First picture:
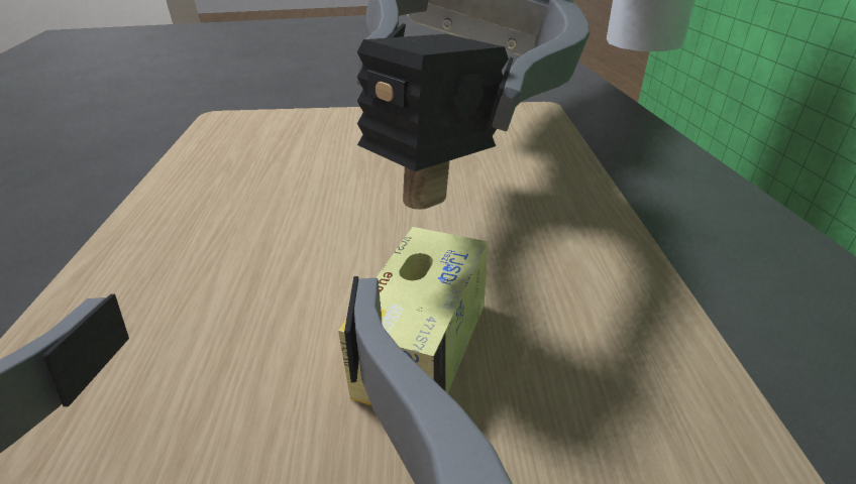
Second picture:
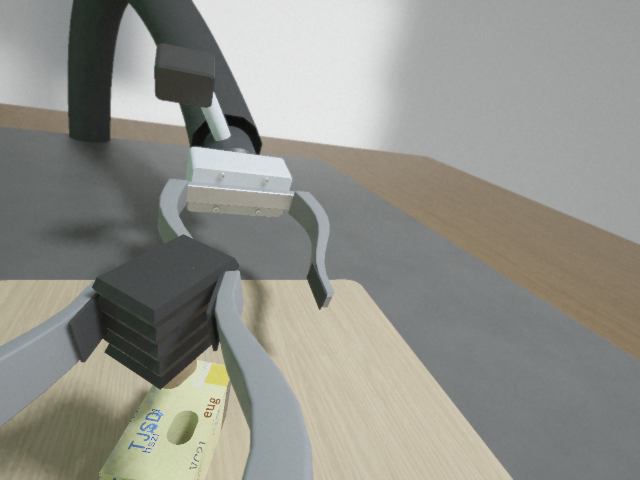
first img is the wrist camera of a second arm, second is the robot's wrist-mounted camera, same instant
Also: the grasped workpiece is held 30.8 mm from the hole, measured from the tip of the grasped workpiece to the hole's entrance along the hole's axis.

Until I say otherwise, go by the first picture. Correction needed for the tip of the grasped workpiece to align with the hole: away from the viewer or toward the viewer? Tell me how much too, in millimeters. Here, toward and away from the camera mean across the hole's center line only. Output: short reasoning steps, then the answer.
The first picture: lower end at (424, 200), hole at (416, 266)
The second picture: lower end at (177, 373), hole at (183, 426)
Let g be the gap along the axis, d the offset away from the first picture's camera, and s the offset to the right in the first picture
s ≈ 4.0 mm
In the first picture it looks 23.5 mm out along the axis: 0.79 g + 0.62 d - 0.01 s = 23.5
In the second picture it looks 20.1 mm out along the axis: 0.63 g - 0.77 d - 0.08 s = 20.1
Solving: g = 30.8 mm, d = -1.3 mm
=> 1.3 mm away
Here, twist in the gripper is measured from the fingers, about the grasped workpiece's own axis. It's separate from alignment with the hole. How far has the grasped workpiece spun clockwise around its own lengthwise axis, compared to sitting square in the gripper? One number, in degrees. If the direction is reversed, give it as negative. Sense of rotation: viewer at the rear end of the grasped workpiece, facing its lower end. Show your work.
Across its lower end, its midline runs from (414, 195) to (434, 205)
Square in the fingers, that would run from (410, 198) to (438, 202)
So it's rolled about 33° clockwise
=> +33
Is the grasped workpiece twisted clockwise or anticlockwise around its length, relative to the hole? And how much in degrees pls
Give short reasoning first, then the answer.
Across its lower end, its midline runs from (414, 195) to (434, 205)
Matched to the hole, that would run from (411, 197) to (437, 203)
So it's rolled about 24° clockwise
=> 24 degrees clockwise
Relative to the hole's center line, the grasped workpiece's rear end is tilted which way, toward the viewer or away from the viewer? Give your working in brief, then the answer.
If it were straight, the grasped workpiece would be seen about 59° from end-on
It's seen about 65° from end-on
Its rear end leans 65 - 59 = 6° away from the viewer, so its lower end points toward the viewer
=> Away
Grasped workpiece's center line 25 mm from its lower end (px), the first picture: (429, 133)
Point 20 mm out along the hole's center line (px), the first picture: (414, 224)
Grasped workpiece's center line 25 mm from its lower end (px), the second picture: (174, 328)
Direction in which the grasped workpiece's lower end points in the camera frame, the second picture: [-0.15, 0.85, 0.50]
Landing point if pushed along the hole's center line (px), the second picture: (173, 425)
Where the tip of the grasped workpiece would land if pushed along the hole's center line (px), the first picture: (426, 267)
